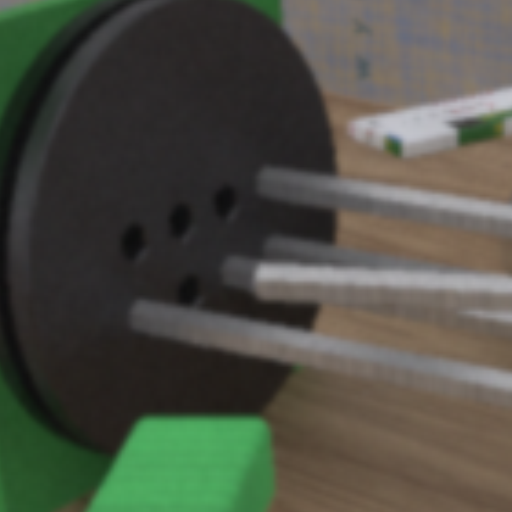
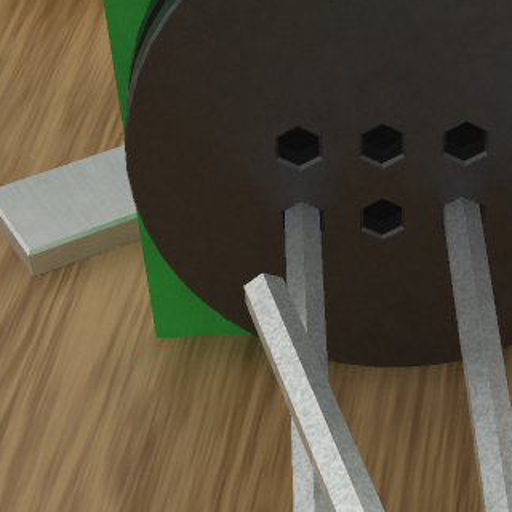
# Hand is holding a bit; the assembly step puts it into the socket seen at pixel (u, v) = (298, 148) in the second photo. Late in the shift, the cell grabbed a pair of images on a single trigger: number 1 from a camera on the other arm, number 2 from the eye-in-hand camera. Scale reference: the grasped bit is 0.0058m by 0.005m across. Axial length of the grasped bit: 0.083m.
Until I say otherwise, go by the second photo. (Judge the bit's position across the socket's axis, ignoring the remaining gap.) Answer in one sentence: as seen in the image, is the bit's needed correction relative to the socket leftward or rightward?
Its needed correction is rightward.
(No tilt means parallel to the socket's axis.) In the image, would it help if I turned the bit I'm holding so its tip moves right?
Yes
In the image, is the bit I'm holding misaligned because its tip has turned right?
No
